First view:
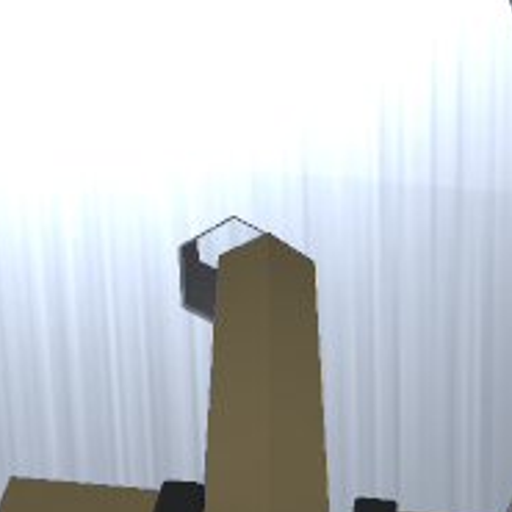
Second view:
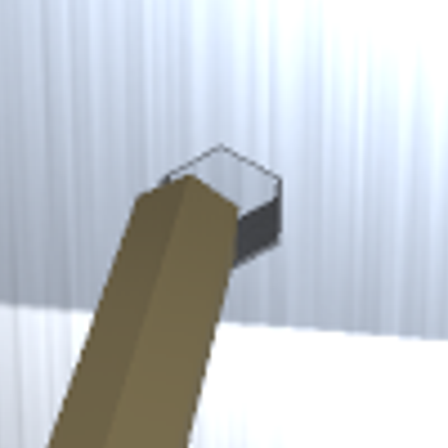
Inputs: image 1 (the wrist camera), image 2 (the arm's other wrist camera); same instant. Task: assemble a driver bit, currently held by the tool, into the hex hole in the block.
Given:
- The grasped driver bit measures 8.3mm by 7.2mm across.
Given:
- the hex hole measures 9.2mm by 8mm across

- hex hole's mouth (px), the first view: [235, 277]
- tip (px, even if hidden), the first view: [264, 282]
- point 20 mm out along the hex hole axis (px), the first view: [209, 381]
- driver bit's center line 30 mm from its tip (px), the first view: [264, 434]
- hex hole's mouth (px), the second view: [220, 211]
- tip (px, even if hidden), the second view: [186, 225]
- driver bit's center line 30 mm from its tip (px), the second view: [130, 411]
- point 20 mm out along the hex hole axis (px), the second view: [214, 314]
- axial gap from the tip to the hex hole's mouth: 2.1 mm
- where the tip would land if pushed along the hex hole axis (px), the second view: [187, 216]
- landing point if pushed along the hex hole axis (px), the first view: [266, 272]

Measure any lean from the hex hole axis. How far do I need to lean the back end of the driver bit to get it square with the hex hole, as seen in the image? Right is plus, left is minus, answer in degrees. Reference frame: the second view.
4°

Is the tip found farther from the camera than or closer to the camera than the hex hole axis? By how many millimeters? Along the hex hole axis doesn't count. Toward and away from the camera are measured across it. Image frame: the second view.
farther, 0.5 mm

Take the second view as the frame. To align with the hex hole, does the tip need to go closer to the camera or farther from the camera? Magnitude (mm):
closer, 0.5 mm

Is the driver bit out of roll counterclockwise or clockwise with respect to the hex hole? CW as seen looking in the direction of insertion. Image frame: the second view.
clockwise

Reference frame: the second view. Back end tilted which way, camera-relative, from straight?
Away from the camera.

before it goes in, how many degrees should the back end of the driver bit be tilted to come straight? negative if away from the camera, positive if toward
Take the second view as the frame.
+3°
